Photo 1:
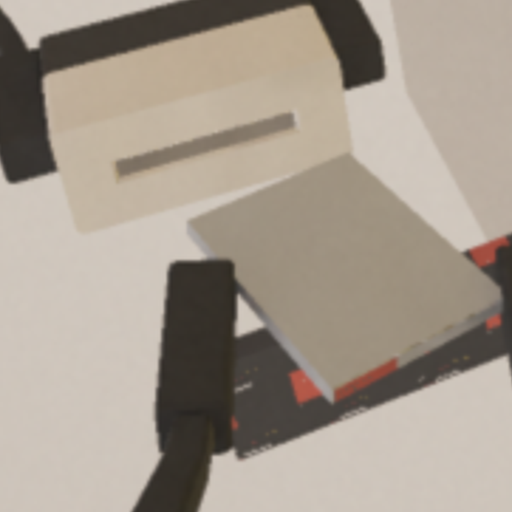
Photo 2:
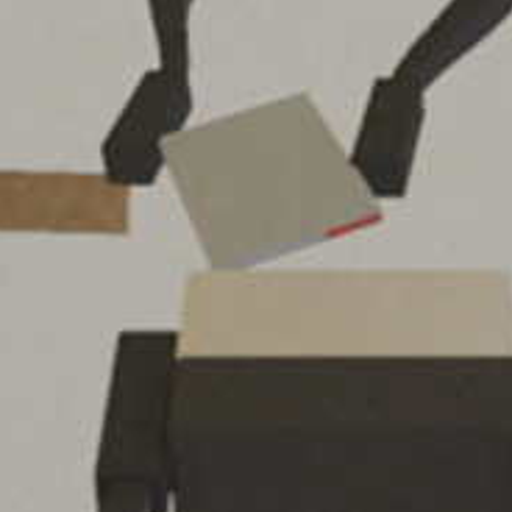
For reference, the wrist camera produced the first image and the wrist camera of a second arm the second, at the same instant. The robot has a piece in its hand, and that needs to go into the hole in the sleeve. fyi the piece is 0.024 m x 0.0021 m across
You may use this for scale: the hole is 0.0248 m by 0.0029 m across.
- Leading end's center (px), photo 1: x=269, y=190
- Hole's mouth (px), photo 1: x=207, y=146
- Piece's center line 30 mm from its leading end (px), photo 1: x=413, y=336
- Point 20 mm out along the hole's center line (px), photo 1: x=236, y=246
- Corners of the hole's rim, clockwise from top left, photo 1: x=115, y=163, x=293, y=113, x=296, y=129, x=119, y=180
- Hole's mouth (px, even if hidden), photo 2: x=347, y=325
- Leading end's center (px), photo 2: x=300, y=244
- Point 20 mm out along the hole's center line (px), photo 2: x=342, y=221
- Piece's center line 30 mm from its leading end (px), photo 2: x=236, y=125
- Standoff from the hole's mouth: 13.6 mm
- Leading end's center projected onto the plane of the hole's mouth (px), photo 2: x=300, y=317
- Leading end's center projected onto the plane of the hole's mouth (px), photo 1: x=247, y=126
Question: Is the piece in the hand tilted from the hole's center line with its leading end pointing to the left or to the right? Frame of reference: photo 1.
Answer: Left
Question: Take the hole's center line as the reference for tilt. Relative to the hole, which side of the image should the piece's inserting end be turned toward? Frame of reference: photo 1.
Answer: Right
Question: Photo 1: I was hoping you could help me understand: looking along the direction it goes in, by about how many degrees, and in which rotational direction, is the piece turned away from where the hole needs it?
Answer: 8° clockwise
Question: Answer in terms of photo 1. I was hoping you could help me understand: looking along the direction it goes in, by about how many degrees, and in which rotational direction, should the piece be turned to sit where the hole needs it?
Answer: 8° counterclockwise
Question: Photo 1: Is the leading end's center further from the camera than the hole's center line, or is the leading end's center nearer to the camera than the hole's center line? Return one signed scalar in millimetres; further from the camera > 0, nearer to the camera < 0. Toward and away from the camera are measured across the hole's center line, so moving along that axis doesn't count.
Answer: -0.9
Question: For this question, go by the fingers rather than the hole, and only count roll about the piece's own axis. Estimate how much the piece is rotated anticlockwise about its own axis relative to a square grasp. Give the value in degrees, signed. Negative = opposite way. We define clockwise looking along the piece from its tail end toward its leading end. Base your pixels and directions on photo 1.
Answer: -1
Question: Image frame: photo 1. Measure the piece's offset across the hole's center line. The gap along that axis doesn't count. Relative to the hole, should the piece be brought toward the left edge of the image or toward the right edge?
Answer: It should be brought toward the left edge.
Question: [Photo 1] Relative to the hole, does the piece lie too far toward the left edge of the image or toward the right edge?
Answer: It lies too far toward the right edge.
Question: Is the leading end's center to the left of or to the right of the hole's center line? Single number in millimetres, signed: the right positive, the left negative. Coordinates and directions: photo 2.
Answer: -5.8
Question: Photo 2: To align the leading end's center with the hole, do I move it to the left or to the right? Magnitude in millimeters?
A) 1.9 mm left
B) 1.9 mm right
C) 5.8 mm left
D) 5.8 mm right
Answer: D
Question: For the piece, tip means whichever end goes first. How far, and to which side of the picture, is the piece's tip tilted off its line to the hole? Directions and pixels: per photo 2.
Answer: 19° to the right
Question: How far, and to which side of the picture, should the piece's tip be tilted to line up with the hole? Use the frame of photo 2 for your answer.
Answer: 19° to the left
